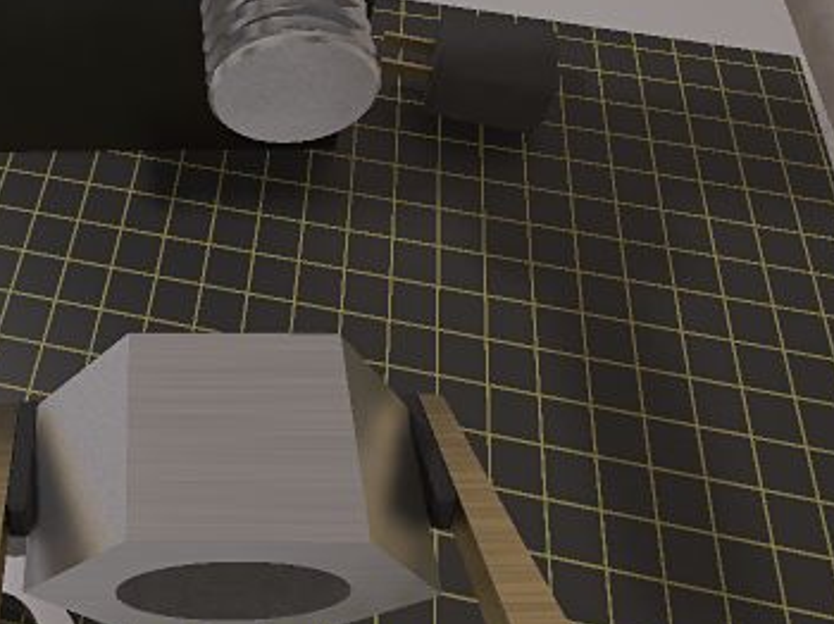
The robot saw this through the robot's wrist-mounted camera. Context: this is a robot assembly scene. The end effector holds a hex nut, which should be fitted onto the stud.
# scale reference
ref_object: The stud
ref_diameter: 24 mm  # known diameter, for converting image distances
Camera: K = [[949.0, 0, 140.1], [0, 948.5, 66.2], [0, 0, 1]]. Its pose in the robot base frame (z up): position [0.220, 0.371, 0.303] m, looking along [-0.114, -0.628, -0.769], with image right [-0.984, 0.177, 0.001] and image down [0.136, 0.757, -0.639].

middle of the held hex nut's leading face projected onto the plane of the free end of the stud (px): x=205, y=151
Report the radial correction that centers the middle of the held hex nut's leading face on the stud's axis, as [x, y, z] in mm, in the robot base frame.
[-11.1, 1.9, 13.0]
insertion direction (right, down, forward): [-0.01, -0.77, 0.64]
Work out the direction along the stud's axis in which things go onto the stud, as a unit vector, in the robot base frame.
[-0.17, -0.99, 0.00]
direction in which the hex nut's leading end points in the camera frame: [0.00, -0.75, 0.66]
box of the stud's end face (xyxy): [213, 43, 376, 142]
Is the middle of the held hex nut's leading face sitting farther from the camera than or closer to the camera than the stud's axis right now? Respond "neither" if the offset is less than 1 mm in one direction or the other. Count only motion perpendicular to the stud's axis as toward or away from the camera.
farther
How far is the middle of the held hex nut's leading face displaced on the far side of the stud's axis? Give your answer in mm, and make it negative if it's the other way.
+11.2
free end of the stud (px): x=294, y=95
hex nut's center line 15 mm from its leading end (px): x=229, y=538
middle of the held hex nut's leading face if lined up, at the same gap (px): x=332, y=359
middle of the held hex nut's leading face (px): x=222, y=404
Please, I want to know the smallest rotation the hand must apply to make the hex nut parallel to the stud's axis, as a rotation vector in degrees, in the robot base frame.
[-2, 0, 1]
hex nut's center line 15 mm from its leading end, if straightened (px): x=231, y=540
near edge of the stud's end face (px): x=292, y=43
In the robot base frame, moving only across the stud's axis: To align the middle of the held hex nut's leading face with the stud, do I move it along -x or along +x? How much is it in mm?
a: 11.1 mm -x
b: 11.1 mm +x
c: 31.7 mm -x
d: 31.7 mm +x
a
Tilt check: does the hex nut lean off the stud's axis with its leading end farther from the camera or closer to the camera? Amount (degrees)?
2.1° farther
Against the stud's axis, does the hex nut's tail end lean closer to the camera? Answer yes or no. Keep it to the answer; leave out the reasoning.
yes
